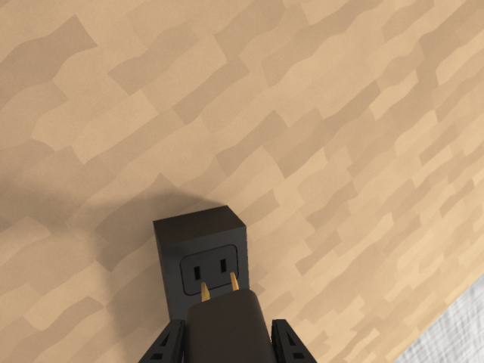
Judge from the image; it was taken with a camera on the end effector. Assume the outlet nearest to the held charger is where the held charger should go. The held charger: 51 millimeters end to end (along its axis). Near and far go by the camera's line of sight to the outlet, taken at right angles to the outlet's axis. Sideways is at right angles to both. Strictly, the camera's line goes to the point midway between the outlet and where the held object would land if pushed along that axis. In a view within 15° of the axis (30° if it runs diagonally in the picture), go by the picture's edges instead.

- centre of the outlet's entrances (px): [210, 270]
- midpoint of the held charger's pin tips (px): [219, 282]
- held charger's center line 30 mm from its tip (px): [227, 339]
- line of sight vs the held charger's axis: 37.1°
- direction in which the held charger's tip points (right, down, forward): [-0.15, -0.32, 0.93]
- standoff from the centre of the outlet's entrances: 14 mm
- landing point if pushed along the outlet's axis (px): [210, 265]
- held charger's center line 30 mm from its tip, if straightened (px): [247, 335]

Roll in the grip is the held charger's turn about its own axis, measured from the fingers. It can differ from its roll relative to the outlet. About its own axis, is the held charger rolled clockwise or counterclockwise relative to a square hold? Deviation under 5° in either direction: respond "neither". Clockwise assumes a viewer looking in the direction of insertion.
counterclockwise

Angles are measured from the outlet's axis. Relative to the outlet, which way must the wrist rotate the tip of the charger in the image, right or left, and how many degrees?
Left, 12.7 degrees

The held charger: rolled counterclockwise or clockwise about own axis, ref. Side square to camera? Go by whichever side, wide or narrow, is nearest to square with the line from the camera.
counterclockwise

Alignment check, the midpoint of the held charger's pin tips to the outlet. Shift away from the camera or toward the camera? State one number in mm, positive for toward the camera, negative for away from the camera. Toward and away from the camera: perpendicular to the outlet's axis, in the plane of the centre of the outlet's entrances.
-3

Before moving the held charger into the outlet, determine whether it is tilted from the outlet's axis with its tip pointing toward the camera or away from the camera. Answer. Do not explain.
away

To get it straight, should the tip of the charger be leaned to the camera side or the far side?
Lean it 5.4° to the camera side.

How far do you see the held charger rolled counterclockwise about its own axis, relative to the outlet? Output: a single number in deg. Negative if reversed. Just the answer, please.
13.2
